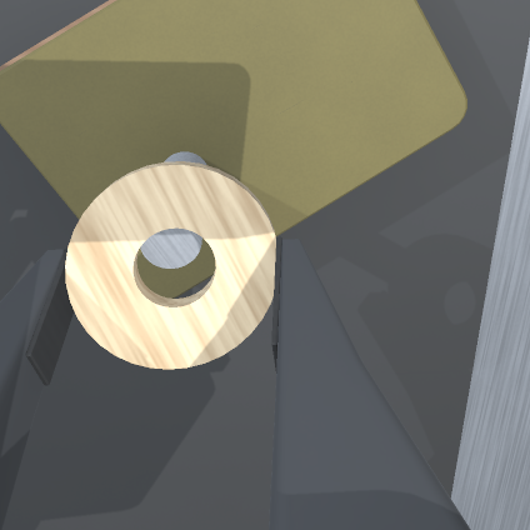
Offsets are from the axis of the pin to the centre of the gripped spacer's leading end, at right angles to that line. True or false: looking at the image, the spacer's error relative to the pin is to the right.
True
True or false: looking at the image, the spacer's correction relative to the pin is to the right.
False
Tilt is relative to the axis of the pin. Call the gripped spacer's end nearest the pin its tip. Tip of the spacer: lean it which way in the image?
Left
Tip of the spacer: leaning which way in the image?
Right
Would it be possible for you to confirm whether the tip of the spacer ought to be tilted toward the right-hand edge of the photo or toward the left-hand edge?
It ought to be tilted toward the left-hand edge.
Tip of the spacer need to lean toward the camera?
Yes
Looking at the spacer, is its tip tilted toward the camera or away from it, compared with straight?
away
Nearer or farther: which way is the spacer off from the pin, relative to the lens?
Farther
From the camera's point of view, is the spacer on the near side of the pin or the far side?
The far side.
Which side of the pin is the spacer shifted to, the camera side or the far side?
The far side, 2 mm.
